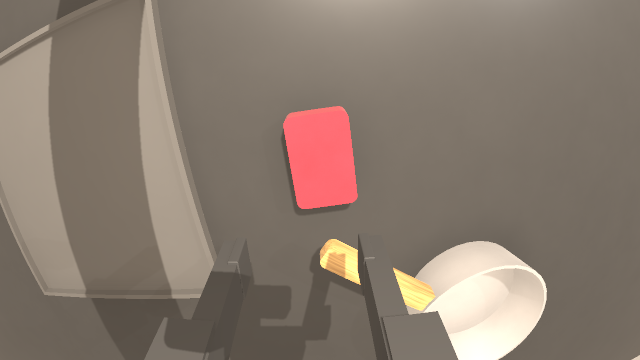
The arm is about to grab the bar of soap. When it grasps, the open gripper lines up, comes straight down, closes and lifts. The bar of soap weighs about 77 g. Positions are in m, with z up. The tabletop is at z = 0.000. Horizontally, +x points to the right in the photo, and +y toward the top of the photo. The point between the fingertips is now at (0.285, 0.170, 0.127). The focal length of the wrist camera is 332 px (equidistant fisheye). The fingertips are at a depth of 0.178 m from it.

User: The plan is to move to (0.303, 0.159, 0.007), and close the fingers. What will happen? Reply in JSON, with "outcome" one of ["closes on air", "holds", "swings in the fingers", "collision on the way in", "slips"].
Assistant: {"outcome": "holds"}

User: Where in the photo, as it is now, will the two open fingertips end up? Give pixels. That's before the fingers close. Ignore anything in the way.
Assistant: (292, 190) and (359, 187)
